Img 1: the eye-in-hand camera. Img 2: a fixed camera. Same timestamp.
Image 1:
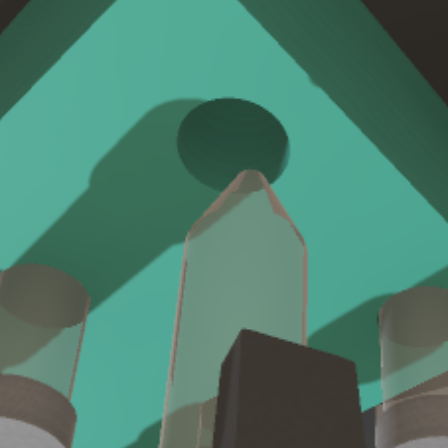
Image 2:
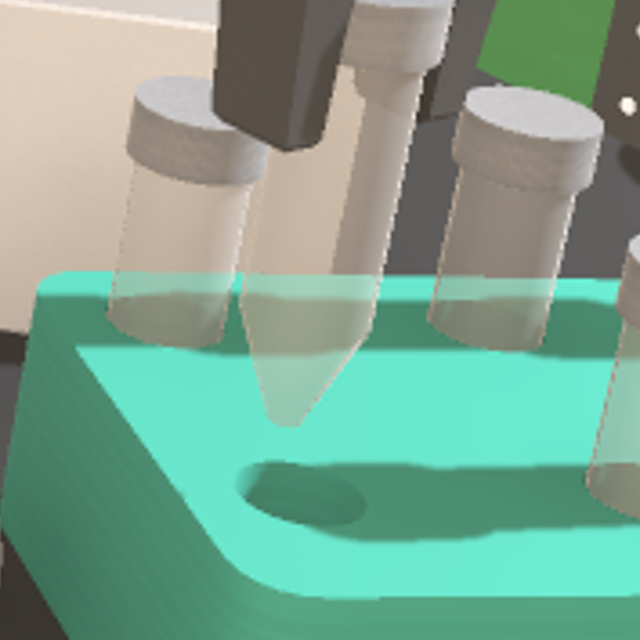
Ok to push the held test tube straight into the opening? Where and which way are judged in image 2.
Not yet. Shift the held test tube 3 mm to the right and 1 mm away from the viewer. Then push it straight in.
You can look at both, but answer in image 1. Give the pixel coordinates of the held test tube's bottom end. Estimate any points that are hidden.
x=251, y=181
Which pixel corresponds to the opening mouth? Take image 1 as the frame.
x=233, y=148
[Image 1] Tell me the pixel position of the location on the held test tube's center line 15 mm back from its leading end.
x=244, y=287
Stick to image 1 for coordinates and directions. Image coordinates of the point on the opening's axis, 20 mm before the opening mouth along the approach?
x=221, y=280
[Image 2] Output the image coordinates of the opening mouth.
x=299, y=493
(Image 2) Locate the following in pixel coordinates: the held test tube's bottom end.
x=283, y=420
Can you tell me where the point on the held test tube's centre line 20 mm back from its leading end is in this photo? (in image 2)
x=323, y=223
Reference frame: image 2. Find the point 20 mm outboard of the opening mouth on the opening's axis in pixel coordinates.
x=339, y=300
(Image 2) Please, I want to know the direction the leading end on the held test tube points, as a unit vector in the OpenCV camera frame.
[-0.11, 0.93, 0.35]
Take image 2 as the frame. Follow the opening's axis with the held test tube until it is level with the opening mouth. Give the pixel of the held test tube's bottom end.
x=268, y=492
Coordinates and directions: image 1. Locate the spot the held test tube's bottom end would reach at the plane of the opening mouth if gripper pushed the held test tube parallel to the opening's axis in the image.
x=254, y=134
